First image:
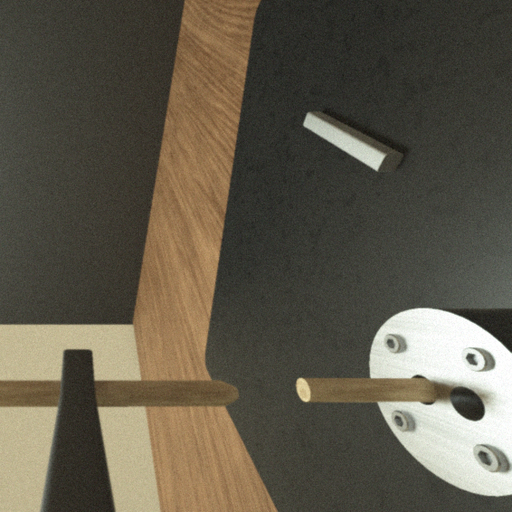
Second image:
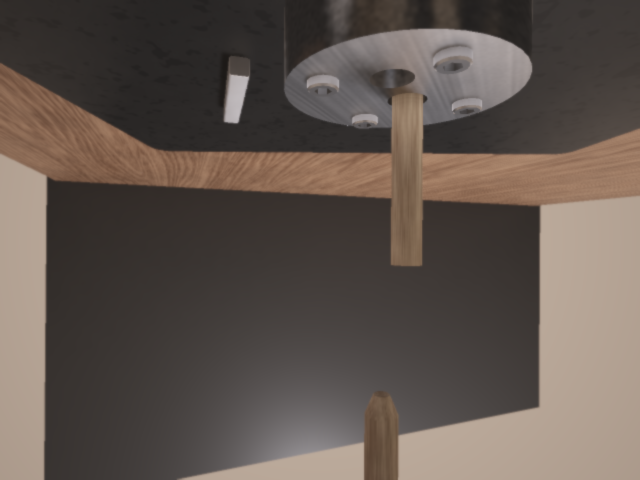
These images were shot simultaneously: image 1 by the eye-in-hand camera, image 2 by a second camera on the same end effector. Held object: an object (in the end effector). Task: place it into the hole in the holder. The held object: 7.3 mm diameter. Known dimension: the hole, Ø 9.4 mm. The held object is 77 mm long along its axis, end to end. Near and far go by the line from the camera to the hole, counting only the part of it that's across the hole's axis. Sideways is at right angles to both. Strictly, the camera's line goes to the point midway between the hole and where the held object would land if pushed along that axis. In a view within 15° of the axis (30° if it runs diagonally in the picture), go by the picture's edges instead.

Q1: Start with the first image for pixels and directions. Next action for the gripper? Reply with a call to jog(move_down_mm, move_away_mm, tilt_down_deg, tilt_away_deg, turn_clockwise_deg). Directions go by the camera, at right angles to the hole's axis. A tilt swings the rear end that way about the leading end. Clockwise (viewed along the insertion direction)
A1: jog(2.8, -1.0, 0, 0, 0)
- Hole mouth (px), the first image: [466, 403]
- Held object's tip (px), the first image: [235, 393]
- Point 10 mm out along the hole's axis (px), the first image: [432, 403]
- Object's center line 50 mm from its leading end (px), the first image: [69, 393]
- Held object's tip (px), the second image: [381, 394]
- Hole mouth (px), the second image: [392, 79]
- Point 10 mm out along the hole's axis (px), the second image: [391, 126]
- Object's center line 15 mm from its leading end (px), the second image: [381, 464]
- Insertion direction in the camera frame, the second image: [0.01, -1.00, 0.00]
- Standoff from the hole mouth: 67 mm
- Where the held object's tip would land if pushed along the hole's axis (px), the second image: [383, 84]
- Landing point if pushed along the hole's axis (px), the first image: [459, 393]

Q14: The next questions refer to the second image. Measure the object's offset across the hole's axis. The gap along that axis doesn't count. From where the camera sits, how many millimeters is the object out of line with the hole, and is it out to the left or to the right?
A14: 2 mm, to the left
